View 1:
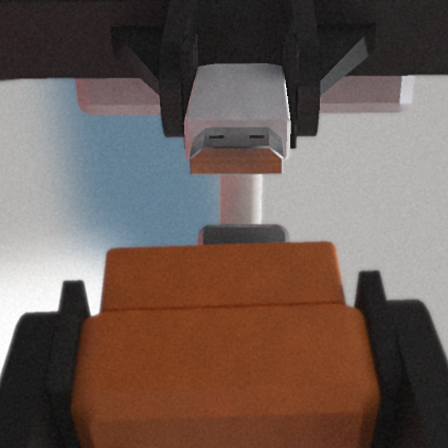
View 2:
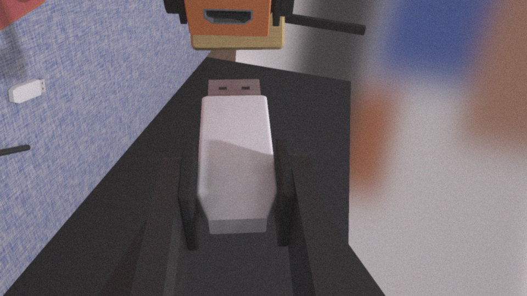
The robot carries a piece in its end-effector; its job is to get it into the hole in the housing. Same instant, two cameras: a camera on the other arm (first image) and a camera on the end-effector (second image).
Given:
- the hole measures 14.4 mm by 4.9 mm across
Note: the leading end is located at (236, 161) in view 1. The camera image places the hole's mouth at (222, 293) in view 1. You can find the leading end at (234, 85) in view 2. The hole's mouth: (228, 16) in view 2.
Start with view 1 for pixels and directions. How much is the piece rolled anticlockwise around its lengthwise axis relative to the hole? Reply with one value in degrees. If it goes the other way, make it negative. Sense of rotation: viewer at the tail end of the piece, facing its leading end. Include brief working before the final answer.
Across its leading end, its midline runs from (189, 161) to (283, 160)
Matched to the hole, that would run from (189, 161) to (283, 160)
So it's rolled about 0°
Answer: 0
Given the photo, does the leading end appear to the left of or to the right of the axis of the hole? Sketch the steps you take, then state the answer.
Leading end at (236, 161), hole at (222, 293)
Gap along the axis ≈ 28.1 mm
Pushed straight in, it lands at (244, 296)
Its miss has a component of 21.9 px to the right
Scale that way ≈ 8.14 px/mm
Offset = 21.9 / 8.14 = 2.7 mm
Answer: right
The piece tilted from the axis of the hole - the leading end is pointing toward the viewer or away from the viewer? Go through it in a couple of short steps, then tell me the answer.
Leading end at (236, 161)
30 mm back along its center line: (239, 101)
If it were straight, that would be at (230, 60)
The difference has a component of 38.2 px away from the viewer
At about 4.97 px/mm, that's 38.2 / 4.97 = 7.7 mm
Its tail end leans asin(7.7 / 30) = 15° that way, so its leading end points toward the viewer
Answer: toward
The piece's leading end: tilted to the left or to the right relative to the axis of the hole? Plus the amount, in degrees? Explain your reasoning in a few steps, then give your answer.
Leading end at (236, 161)
30 mm back along its center line: (239, 101)
If it were straight, that would be at (230, 60)
The difference has a component of 7.7 px to the right
At about 5.58 px/mm, that's 7.7 / 5.58 = 1.4 mm
Its tail end leans asin(1.4 / 30) = 3° that way, so its leading end points to the left
Answer: left, 3 degrees
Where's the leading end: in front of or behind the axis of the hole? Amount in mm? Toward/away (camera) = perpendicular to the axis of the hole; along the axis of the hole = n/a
behind, 0.6 mm
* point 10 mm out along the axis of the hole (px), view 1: (220, 239)
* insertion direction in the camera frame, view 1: [0.04, 0.71, -0.71]
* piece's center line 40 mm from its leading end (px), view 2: (237, 198)
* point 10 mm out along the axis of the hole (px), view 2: (227, 39)
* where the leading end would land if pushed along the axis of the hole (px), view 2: (236, 15)
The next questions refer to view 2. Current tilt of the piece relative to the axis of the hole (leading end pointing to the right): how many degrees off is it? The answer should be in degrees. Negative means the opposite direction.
-2
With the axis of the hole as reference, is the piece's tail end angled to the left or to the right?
right
